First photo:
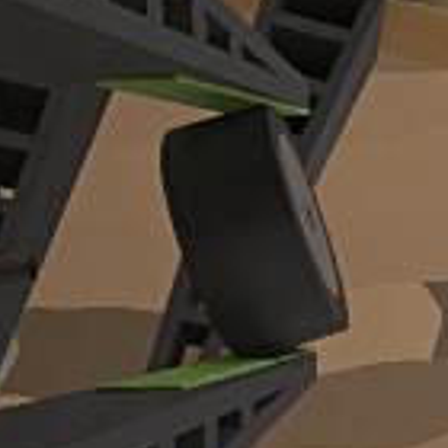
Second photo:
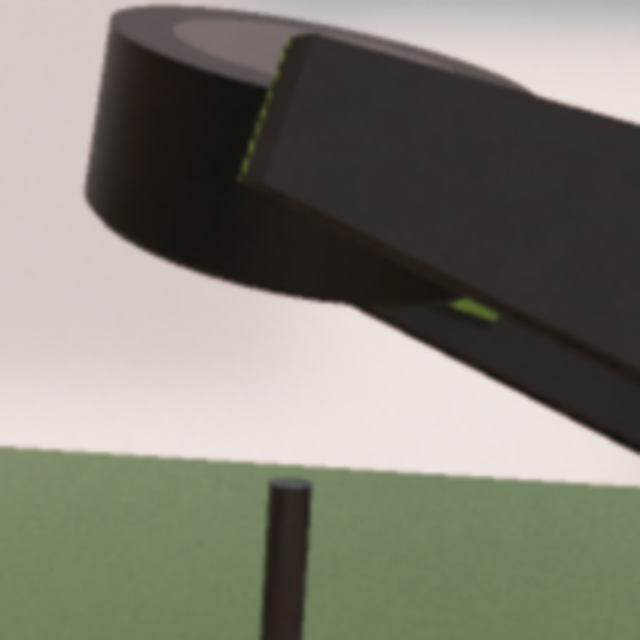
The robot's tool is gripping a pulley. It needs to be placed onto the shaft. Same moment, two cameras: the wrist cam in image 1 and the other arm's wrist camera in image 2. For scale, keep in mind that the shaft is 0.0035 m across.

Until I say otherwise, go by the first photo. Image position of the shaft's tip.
(33, 269)
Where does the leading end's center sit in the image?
(206, 248)
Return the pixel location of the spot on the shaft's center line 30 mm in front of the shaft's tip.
(293, 246)
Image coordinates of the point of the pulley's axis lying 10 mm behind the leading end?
(284, 223)
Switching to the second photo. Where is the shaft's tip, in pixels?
(290, 482)
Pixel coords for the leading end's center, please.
(288, 235)
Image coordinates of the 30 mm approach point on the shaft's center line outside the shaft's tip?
(314, 90)
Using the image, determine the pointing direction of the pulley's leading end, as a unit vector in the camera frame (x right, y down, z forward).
[-0.18, 0.87, 0.46]
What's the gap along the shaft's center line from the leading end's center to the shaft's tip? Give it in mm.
19 mm
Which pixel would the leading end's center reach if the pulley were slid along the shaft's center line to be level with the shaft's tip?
(274, 485)
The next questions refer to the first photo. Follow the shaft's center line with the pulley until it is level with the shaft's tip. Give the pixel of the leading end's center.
(36, 262)
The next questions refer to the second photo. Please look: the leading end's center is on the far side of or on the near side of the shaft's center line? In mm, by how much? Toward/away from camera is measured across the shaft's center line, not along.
near side, 1 mm
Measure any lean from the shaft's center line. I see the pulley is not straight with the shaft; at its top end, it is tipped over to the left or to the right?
It is tipped to the right.
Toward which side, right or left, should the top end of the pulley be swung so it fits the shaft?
left
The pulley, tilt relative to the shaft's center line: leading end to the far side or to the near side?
far side
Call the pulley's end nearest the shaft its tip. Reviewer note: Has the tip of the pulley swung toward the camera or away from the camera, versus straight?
The tip has swung 11° away from the camera.
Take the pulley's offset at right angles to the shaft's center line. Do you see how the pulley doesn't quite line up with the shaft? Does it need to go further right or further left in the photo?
It needs to go further right.
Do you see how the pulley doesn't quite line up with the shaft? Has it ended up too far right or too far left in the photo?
It's ended up too far left.
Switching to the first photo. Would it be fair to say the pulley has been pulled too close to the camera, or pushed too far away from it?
pushed
